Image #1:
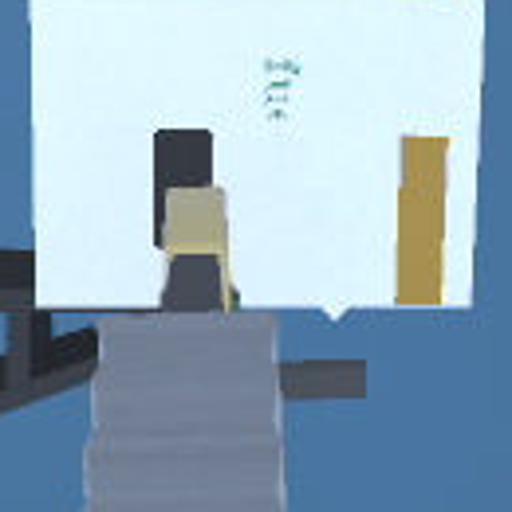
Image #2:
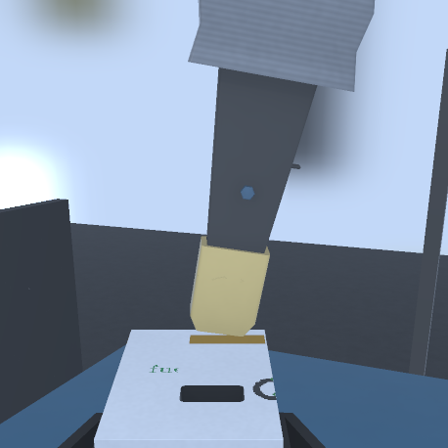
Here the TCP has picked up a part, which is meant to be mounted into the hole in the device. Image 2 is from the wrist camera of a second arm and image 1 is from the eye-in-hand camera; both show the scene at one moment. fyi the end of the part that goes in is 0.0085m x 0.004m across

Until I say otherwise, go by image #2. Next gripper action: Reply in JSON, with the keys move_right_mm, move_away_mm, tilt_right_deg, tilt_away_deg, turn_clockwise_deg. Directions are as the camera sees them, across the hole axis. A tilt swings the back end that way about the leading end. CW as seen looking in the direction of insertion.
{"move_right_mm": -1.0, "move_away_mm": -0.9, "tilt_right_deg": -10, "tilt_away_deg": 2, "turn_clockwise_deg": 3}
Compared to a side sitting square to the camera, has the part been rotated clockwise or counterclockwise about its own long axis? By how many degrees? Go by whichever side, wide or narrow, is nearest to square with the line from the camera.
7° counterclockwise
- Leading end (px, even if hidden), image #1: (198, 234)
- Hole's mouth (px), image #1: (183, 189)
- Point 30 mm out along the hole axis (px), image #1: (193, 298)
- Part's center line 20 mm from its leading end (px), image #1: (195, 364)
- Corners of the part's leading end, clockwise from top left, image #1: (174, 190), (219, 189), (222, 276), (178, 278)
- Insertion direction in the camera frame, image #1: [-0.04, -0.34, 0.94]
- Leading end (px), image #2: (219, 328)
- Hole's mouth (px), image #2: (212, 393)
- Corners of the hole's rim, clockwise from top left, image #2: (181, 385), (243, 385), (244, 401), (179, 401)
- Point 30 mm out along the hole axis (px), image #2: (210, 170)
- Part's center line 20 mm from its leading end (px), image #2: (247, 178)
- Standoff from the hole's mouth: 9.4 mm
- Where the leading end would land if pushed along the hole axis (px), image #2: (219, 390)
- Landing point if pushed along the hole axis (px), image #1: (195, 203)
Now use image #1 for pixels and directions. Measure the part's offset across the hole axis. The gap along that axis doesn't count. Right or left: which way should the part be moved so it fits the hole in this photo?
left
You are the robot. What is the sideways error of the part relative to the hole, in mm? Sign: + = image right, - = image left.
+0.9 mm
